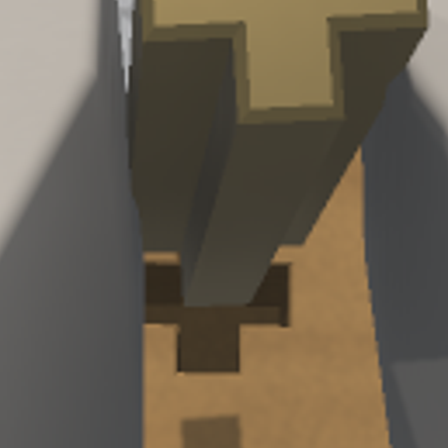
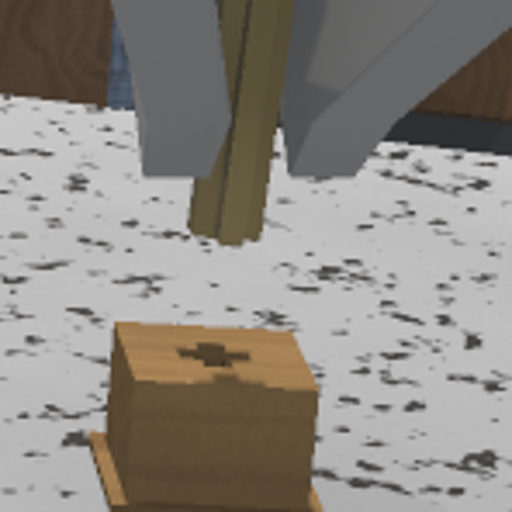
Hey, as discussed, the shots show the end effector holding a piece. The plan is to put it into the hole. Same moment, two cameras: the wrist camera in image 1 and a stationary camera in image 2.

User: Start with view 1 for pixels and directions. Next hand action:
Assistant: Swing the piece's top 2.8° to the left, pivoting on its tip. Twist it 4.2° clockwise, as seen from its top. Shift the piece 1.3 mm toward the bottom of the picture. Then slide it straight in.
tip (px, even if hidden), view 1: (211, 219)
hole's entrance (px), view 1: (209, 294)
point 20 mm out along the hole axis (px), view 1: (211, 229)
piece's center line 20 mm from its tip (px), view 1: (237, 133)
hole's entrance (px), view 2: (214, 355)
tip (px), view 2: (223, 236)
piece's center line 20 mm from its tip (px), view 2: (243, 90)
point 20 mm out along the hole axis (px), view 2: (227, 209)
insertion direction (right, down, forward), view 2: [-0.04, 0.98, 0.21]
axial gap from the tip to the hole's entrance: 15.9 mm
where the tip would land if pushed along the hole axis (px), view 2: (213, 351)
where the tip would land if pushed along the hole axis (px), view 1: (209, 272)
